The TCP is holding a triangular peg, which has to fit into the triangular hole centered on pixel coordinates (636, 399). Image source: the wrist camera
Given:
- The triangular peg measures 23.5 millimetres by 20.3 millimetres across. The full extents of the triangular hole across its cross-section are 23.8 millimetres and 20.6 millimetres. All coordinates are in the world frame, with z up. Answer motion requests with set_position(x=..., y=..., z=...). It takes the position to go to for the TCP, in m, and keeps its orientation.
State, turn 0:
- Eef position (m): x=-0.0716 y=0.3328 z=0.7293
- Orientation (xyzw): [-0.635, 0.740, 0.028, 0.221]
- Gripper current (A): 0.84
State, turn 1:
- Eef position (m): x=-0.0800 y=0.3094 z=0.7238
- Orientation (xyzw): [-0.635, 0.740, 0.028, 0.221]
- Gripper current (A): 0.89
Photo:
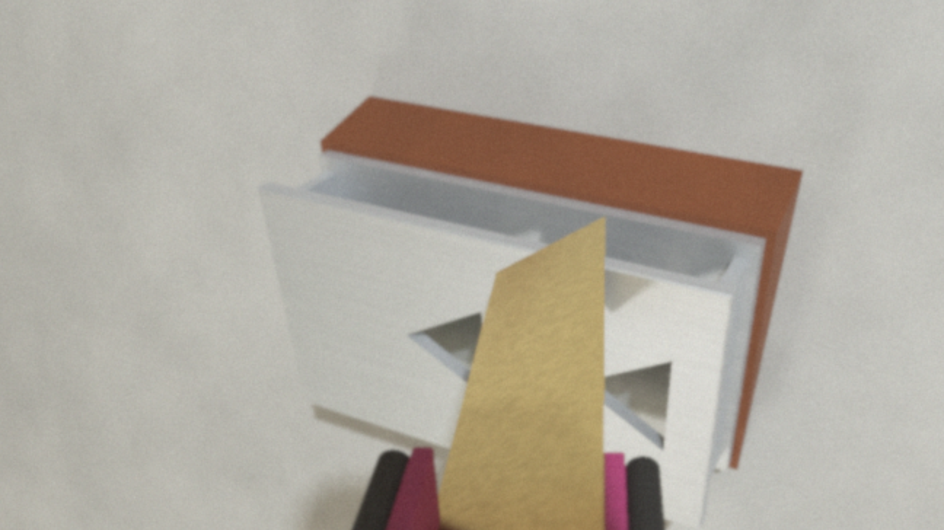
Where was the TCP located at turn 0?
x=-0.0716 y=0.3328 z=0.7293
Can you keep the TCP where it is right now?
set_position(x=-0.0800, y=0.3094, z=0.7238)
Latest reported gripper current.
0.89 A
